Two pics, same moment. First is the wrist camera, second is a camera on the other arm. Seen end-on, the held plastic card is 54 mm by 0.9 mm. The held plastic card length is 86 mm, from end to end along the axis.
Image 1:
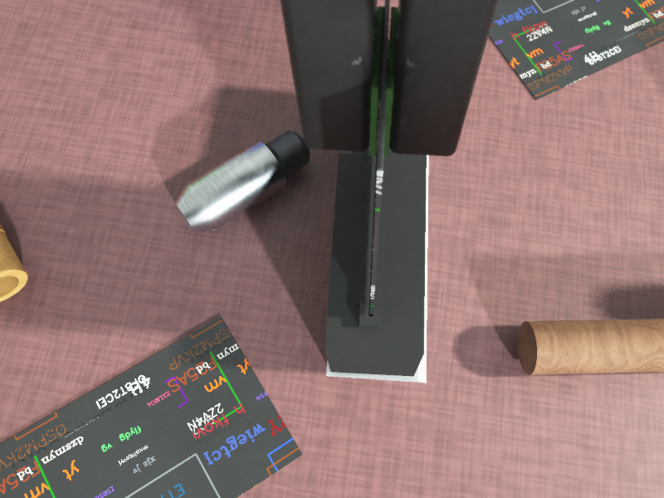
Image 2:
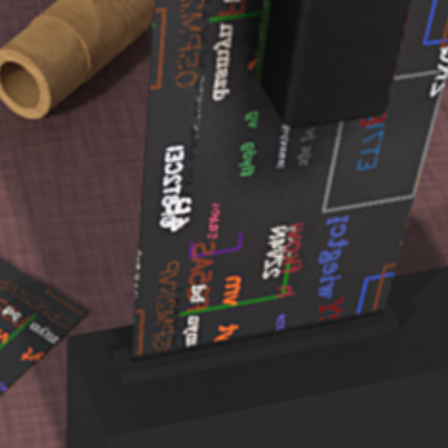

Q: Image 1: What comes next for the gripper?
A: It's lined up and straight, so push it straight in.
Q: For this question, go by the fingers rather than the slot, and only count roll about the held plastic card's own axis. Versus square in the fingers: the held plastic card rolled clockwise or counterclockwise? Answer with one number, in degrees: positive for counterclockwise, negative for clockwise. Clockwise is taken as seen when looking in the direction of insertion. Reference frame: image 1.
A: +1
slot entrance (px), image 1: (374, 228)
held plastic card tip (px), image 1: (375, 226)
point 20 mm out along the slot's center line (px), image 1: (376, 200)
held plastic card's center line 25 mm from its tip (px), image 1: (377, 189)
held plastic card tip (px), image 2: (260, 330)
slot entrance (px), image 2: (259, 335)
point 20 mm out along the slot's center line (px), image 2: (272, 259)
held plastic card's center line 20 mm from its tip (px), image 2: (273, 253)
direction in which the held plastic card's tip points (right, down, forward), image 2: [-0.05, 0.62, 0.79]
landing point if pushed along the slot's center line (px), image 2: (259, 335)
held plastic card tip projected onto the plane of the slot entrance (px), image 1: (375, 228)
